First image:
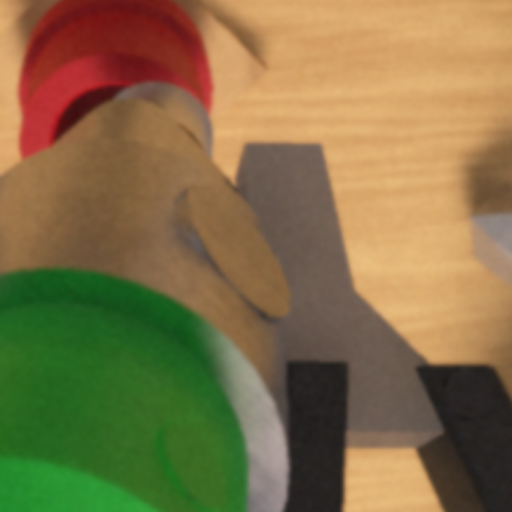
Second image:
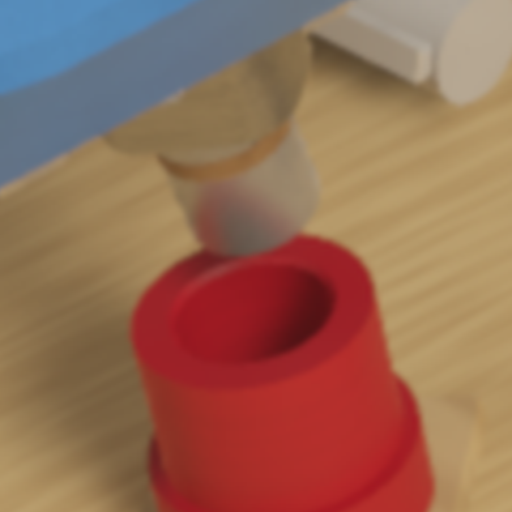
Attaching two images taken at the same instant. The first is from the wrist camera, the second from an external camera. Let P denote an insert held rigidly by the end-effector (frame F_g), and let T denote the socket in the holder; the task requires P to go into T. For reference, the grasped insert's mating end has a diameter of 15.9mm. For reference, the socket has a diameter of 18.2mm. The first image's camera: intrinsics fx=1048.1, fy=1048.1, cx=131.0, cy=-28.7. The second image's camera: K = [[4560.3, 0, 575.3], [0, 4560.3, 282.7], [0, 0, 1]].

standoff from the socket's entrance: 8 mm
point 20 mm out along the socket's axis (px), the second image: [218, 170]
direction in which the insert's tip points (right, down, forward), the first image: [0.13, -0.26, 0.96]
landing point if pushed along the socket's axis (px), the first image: [155, 110]

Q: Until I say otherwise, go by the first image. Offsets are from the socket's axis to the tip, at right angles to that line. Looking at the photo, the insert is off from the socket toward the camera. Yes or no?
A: Yes
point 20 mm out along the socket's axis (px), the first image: [113, 209]
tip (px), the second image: [256, 209]
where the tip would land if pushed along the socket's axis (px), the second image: [269, 265]
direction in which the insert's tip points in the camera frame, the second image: [0.26, 0.71, 0.66]
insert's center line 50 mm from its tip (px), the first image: [100, 350]
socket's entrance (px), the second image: [252, 309]
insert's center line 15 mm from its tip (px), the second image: [215, 113]
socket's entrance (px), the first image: [114, 143]

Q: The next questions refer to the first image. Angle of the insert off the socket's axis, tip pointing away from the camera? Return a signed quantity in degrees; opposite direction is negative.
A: 0.9

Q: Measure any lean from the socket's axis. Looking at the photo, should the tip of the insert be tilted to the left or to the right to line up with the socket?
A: To the left.

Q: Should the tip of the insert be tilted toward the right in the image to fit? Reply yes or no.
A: no
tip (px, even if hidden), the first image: [157, 133]
